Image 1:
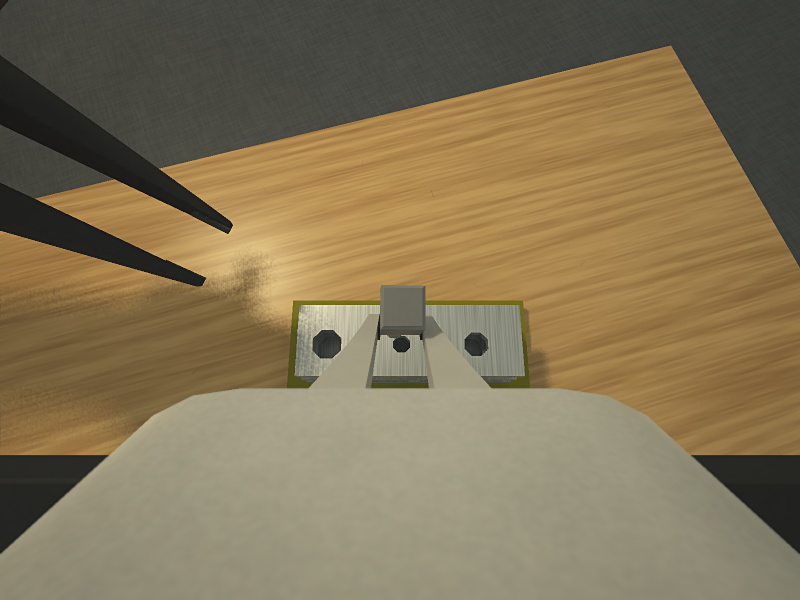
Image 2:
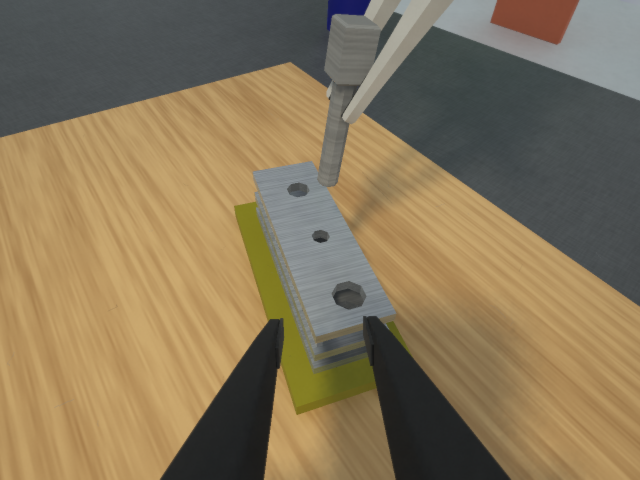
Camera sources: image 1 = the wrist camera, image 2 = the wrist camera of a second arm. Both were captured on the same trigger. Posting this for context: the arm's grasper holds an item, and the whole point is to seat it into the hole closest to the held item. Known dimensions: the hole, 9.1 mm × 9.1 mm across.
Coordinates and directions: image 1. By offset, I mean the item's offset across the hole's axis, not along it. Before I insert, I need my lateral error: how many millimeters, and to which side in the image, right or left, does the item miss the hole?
3.5 mm, left

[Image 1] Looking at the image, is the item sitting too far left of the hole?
Yes

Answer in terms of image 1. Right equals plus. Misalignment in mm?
-3.5 mm

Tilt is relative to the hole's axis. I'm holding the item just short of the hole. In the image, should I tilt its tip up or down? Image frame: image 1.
Down

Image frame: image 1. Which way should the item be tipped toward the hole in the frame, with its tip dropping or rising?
dropping

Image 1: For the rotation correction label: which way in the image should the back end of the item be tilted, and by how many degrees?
Left, 3°
